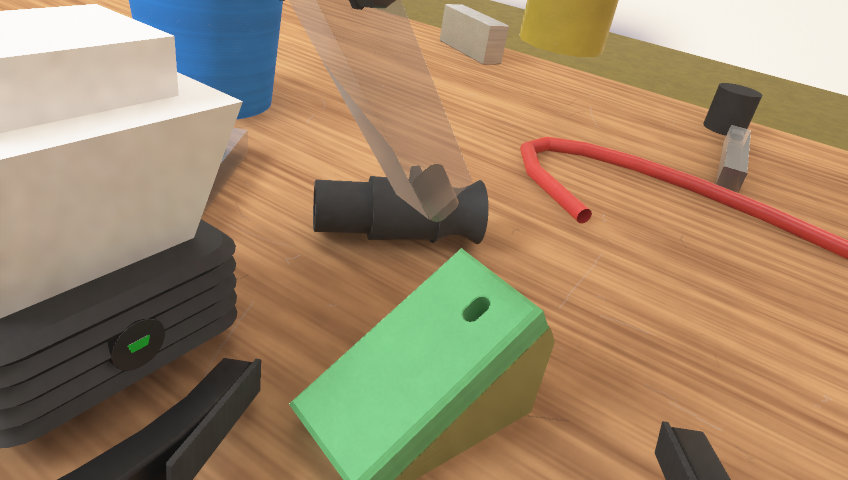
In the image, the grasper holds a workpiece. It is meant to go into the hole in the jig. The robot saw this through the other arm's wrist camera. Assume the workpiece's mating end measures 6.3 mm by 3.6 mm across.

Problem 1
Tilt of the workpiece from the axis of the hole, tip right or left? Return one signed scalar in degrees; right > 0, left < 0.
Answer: 1
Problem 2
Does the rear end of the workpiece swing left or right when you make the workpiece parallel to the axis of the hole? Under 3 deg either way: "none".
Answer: none
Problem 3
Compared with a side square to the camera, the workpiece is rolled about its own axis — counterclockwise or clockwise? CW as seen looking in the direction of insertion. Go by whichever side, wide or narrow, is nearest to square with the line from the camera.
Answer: Counterclockwise
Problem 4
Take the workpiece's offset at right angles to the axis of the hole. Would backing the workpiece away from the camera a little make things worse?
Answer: Yes
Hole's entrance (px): (476, 308)
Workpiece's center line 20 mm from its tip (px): (407, 132)
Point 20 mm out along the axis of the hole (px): (450, 253)
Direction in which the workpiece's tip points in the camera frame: [0.32, 0.57, 0.76]
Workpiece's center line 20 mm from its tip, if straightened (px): (409, 131)
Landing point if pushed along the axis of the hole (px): (475, 279)
